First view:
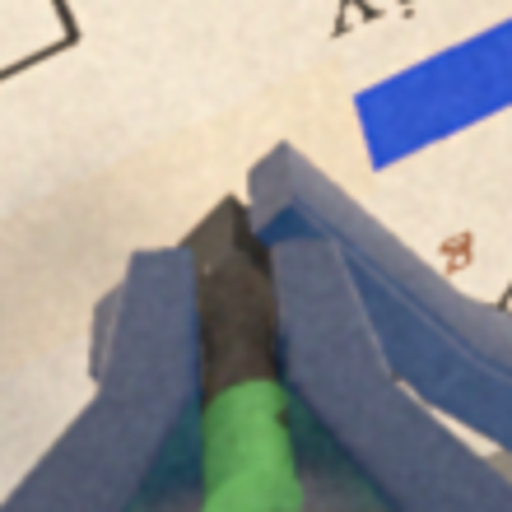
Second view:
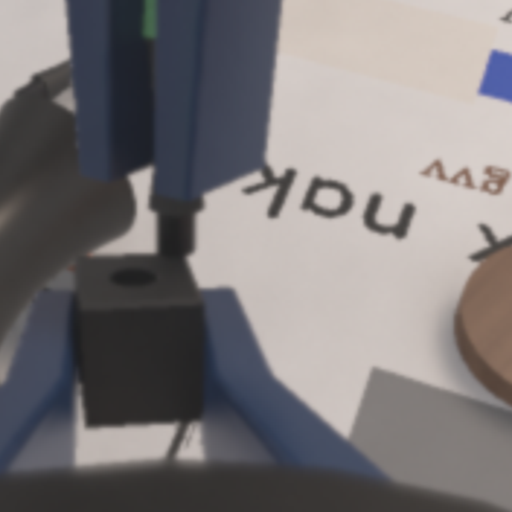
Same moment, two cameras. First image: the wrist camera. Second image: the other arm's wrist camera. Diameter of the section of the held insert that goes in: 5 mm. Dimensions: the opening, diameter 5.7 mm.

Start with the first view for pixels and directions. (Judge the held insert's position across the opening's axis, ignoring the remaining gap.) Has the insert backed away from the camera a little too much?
No
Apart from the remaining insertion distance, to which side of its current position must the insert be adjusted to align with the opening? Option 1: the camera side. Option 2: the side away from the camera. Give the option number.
2
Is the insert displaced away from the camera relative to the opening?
No
